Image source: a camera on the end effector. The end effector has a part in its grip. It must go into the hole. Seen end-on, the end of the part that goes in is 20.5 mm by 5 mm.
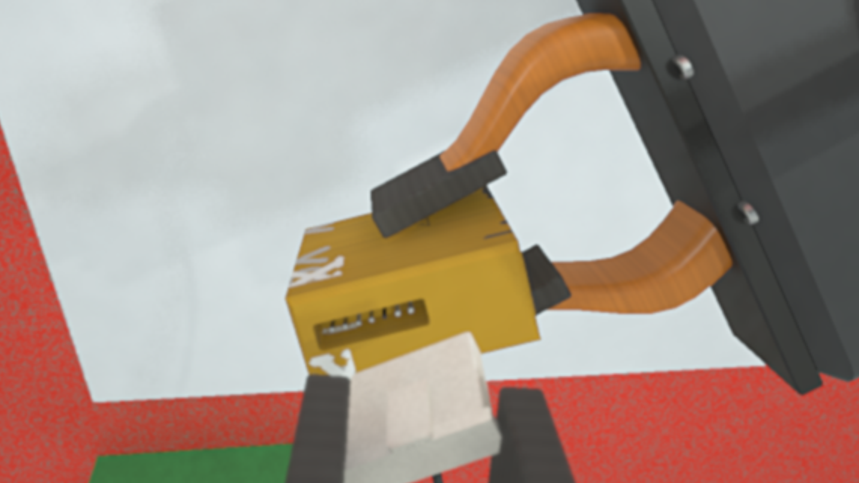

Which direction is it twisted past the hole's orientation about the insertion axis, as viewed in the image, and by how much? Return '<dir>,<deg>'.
counterclockwise,10
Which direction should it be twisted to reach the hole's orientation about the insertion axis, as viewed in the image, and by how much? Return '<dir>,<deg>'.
clockwise,10
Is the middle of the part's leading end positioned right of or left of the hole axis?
Right
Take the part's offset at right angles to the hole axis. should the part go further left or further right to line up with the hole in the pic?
further left
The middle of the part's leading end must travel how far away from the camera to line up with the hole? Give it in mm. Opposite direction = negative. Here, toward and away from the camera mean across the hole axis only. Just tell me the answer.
1
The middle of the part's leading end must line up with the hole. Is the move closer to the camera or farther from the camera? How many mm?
Farther, 1 mm
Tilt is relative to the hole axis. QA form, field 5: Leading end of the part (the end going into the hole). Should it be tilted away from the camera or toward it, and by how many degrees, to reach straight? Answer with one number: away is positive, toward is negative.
8°
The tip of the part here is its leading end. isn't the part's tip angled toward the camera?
yes
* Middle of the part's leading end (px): (415, 364)
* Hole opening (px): (371, 324)
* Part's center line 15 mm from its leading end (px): (420, 447)
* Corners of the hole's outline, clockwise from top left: (311, 325), (423, 297), (431, 324), (319, 351)
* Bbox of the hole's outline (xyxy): [311, 297, 431, 351]
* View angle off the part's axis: 43 deg
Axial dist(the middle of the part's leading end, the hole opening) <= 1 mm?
No
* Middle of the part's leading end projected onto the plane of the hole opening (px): (410, 316)
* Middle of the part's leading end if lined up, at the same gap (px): (370, 374)
